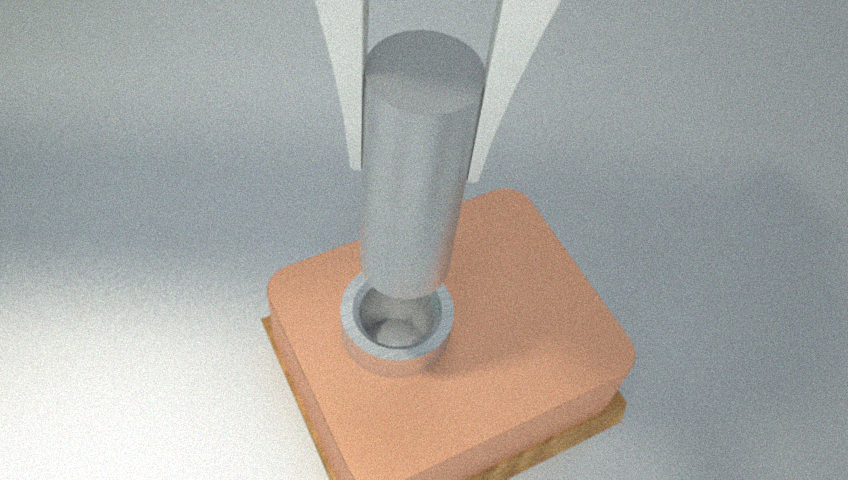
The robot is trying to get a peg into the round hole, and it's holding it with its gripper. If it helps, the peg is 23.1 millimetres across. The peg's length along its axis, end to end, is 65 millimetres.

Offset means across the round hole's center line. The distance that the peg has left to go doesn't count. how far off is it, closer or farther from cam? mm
closer, 9.6 mm
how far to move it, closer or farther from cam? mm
farther, 9.6 mm
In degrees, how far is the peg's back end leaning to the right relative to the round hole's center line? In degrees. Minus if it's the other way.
0
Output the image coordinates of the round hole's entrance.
(397, 309)
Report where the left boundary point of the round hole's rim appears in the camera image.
(359, 305)
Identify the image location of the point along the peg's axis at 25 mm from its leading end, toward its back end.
(411, 199)
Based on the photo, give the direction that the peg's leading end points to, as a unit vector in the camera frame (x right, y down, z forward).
[-0.09, 0.58, 0.81]
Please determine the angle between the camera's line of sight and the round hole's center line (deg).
30
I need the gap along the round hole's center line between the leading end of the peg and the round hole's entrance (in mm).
41.5
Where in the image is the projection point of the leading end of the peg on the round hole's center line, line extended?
(405, 229)
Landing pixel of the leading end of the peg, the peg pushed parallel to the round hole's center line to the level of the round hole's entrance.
(396, 337)
